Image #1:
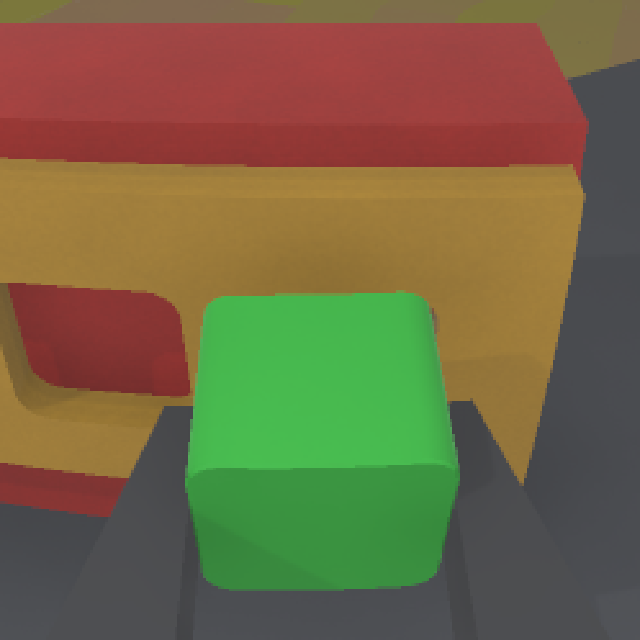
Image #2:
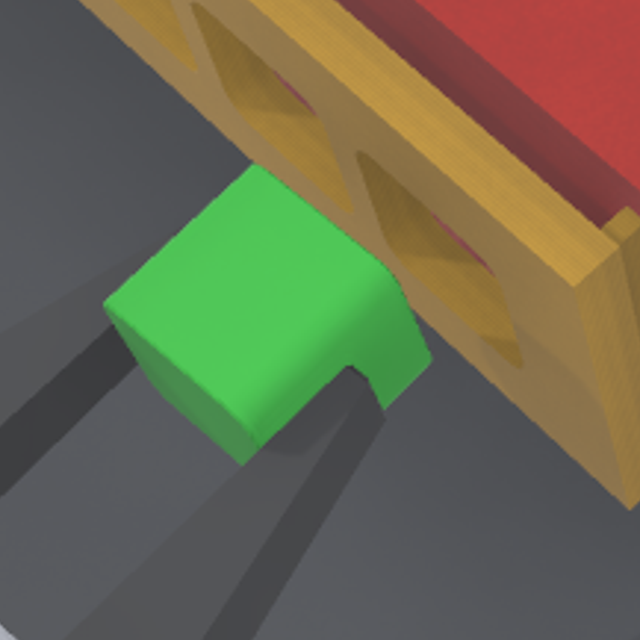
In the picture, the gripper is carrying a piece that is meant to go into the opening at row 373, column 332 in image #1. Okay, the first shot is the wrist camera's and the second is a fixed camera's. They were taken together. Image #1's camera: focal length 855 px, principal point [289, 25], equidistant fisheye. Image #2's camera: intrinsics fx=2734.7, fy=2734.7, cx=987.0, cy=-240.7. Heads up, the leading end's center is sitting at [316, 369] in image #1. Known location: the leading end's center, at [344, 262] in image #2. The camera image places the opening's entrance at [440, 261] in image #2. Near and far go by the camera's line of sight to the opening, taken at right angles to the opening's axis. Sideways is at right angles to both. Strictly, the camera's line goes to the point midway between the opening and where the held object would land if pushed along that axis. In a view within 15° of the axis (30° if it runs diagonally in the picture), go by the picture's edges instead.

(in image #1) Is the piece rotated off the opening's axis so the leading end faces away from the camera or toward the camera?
Toward
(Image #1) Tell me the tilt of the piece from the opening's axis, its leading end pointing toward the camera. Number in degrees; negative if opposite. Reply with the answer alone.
3
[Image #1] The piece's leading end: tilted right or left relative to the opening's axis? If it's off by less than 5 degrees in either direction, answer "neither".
neither
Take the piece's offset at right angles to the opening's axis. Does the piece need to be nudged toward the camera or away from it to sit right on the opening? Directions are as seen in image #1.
Away from it
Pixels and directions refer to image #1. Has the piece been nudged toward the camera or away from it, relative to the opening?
Toward it
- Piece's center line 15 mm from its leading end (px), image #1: [320, 478]
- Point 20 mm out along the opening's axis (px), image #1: [327, 497]
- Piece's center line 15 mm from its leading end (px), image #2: [244, 360]
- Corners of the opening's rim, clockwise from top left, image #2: [349, 137], [496, 270], [528, 381], [389, 252]
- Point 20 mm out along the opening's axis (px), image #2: [304, 376]
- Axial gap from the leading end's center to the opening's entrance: 10.3 mm
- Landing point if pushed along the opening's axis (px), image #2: [416, 203]
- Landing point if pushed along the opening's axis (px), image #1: [320, 309]
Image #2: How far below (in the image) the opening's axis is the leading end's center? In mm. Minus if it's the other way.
-6.9
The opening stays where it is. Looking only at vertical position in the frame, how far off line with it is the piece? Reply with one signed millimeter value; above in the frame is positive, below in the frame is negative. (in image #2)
+6.9 mm
